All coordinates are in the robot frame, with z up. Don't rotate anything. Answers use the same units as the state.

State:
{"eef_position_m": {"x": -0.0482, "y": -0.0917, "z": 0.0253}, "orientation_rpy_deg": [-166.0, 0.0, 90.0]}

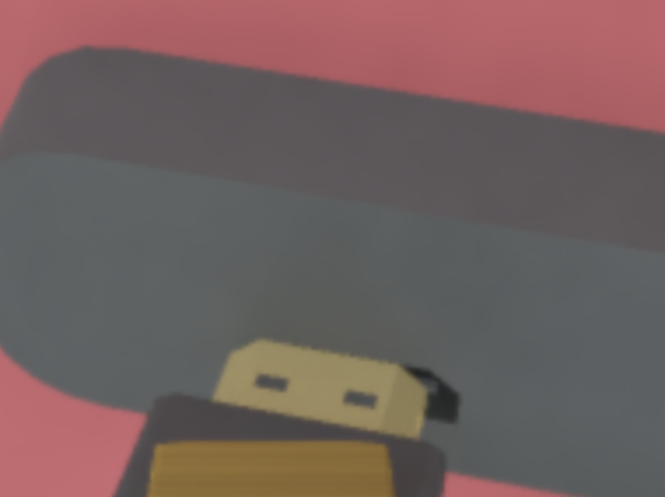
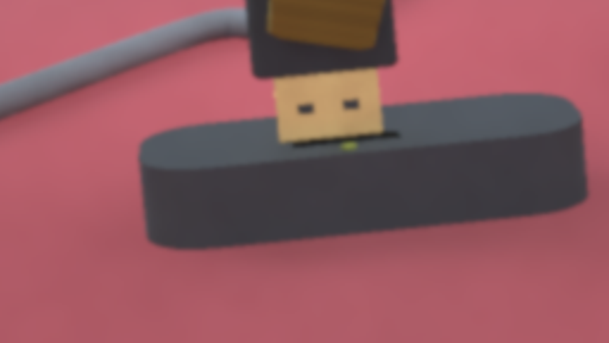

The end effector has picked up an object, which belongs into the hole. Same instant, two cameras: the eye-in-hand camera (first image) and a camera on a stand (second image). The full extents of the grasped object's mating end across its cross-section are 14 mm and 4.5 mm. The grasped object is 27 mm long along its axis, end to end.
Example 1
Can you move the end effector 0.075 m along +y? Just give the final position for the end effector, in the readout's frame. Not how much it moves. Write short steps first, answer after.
Now at {"x": -0.0482, "y": -0.0917, "z": 0.0253}
Move by {"x": 0.0000, "y": 0.0750, "z": 0.0000}
x: -0.0482 + 0.0000 = -0.0482
y: -0.0917 + 0.0750 = -0.0167
z: 0.0253 + 0.0000 = 0.0253
=> {"x": -0.0482, "y": -0.0167, "z": 0.0253}
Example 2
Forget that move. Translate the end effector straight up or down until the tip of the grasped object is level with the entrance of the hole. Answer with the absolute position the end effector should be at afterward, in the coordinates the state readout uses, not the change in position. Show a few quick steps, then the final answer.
Now at {"x": -0.0482, "y": -0.0917, "z": 0.0253}
Move by {"x": 0.0000, "y": 0.0000, "z": -0.0004}
x: -0.0482 + 0.0000 = -0.0482
y: -0.0917 + 0.0000 = -0.0917
z: 0.0253 - 0.0004 = 0.0249
=> {"x": -0.0482, "y": -0.0917, "z": 0.0249}
